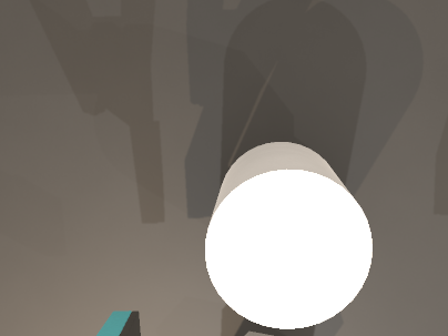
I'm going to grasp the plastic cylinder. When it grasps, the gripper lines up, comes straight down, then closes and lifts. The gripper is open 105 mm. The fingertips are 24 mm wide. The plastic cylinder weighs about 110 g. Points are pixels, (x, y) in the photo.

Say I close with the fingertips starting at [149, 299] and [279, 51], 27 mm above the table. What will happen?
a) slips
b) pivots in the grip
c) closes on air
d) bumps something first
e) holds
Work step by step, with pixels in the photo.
Way in: clear.
The fingers overlap it by 33 mm from their tips.
They meet a corner or a slope.
That's too steep for friction to hold.
Answer: a
